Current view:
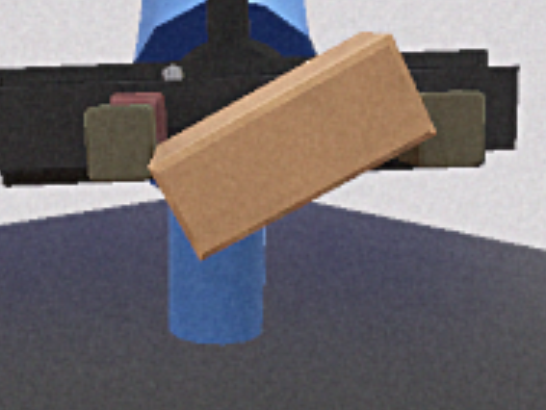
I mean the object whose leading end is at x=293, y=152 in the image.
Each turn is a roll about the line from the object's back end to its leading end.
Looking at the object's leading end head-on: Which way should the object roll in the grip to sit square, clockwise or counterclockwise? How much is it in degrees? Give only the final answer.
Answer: clockwise, 26.2 degrees
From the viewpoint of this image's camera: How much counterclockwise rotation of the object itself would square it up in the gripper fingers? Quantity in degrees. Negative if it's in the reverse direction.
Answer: -26.2
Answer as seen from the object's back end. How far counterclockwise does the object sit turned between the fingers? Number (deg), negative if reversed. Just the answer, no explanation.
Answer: -26.2
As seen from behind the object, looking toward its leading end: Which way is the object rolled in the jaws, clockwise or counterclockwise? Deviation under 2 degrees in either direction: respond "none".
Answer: clockwise
